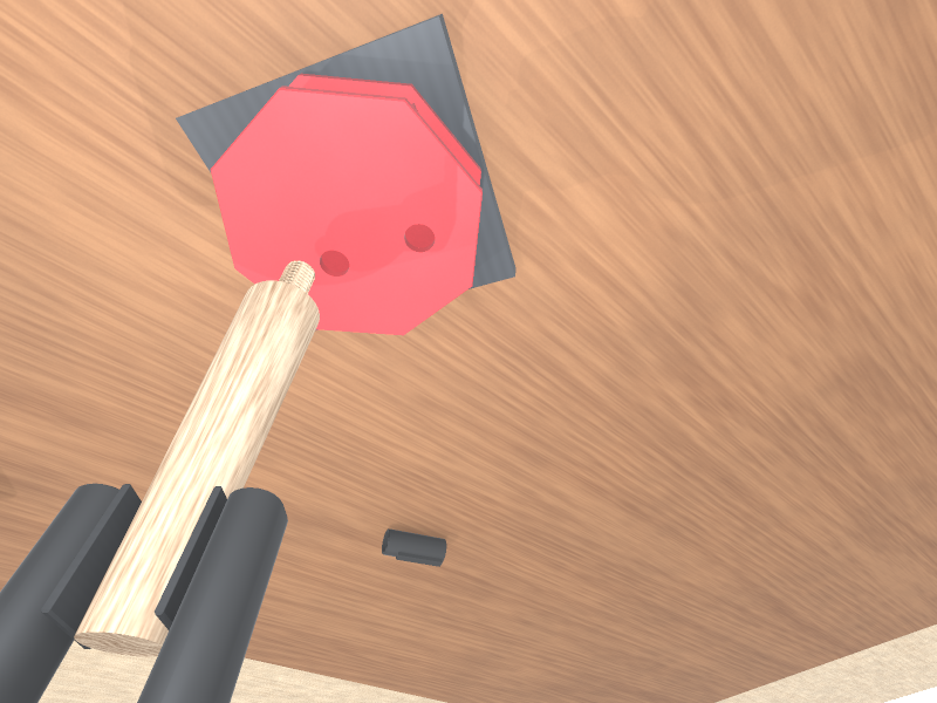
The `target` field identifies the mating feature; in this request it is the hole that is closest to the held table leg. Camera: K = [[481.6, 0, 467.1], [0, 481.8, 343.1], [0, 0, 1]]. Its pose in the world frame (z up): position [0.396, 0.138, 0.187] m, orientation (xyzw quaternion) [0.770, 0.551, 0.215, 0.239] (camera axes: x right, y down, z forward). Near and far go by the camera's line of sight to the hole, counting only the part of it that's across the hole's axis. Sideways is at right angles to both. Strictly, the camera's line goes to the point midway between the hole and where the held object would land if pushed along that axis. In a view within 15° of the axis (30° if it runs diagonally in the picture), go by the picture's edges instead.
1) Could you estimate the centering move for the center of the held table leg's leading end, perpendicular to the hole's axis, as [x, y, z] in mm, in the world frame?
[5.9, 6.7, 0.5]
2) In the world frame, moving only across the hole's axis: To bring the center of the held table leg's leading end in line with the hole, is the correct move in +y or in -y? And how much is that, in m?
+y, 0.007 m
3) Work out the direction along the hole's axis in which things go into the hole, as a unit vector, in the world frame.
[0.00, 0.07, -1.00]
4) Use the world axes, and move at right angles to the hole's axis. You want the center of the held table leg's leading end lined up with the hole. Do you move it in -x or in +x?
+x
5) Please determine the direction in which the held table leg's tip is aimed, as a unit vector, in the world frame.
[-0.08, 0.13, -0.99]
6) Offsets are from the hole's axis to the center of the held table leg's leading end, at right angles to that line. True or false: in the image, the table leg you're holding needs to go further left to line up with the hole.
False
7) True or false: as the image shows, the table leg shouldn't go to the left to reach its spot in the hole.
True
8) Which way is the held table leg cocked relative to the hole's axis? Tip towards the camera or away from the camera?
towards
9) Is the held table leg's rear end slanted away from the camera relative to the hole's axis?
yes
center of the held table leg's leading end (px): (300, 271)
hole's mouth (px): (334, 263)
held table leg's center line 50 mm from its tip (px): (248, 382)
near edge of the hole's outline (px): (340, 252)
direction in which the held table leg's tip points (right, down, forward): [0.03, -0.69, 0.72]
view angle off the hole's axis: 33°
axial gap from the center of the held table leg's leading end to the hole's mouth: 0.012 m
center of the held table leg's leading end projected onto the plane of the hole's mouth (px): (310, 254)
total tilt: 6°
